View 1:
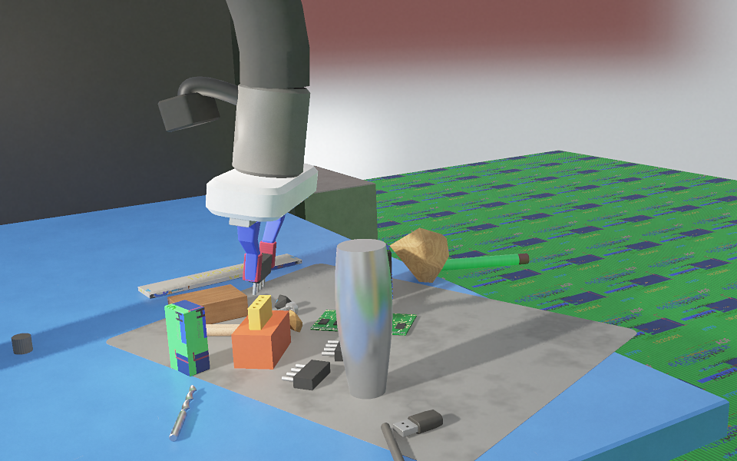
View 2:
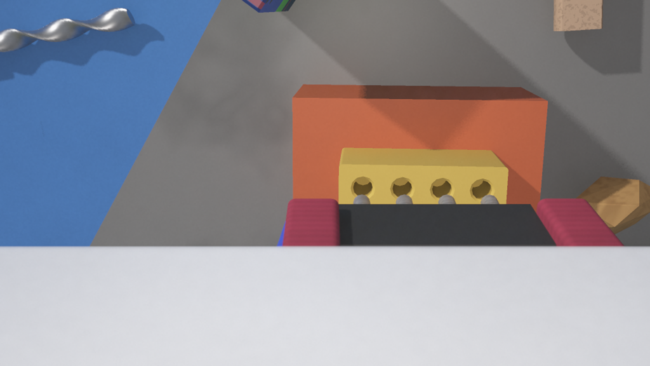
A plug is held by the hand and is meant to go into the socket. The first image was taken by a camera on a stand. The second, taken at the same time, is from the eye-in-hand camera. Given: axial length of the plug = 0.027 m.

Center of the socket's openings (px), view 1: (259, 301)
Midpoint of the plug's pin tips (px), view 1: (258, 290)
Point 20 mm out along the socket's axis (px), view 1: (257, 278)
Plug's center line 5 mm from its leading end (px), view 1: (259, 284)
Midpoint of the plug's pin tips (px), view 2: (425, 202)
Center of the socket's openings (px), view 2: (422, 189)
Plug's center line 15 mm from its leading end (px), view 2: (436, 237)
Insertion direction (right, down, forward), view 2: [0.05, -0.24, 0.97]
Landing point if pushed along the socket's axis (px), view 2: (421, 189)
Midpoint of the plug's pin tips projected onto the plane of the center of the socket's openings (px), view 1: (259, 301)
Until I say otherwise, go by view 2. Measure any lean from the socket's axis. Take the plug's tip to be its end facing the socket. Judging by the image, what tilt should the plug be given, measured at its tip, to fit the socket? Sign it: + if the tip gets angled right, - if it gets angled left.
3°
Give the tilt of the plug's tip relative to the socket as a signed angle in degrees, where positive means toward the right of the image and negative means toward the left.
-3°
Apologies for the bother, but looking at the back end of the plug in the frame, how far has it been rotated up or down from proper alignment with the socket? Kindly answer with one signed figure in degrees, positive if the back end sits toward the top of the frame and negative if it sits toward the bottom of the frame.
-8°
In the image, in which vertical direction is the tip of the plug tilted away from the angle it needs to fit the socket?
Up
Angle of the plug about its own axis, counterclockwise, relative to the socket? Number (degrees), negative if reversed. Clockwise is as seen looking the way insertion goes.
0
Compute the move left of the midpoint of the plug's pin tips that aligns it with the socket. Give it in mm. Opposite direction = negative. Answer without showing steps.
0
